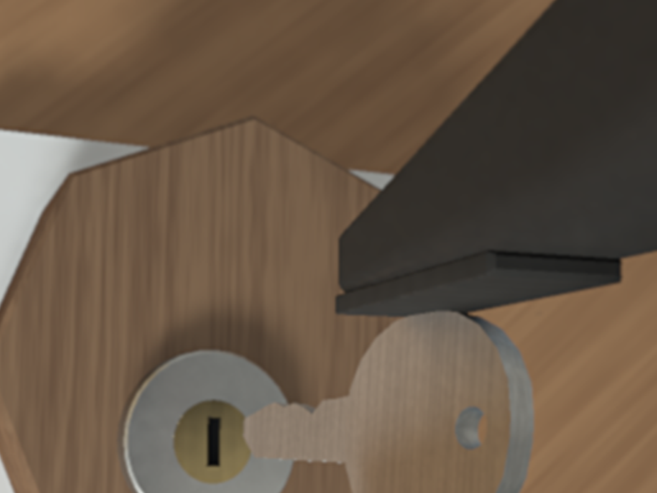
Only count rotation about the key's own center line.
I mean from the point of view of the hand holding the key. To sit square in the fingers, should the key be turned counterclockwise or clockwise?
counterclockwise
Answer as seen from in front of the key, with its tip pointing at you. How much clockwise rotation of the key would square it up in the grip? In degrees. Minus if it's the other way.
4
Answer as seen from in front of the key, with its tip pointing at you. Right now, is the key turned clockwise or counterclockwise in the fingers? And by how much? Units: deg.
counterclockwise, 4 deg
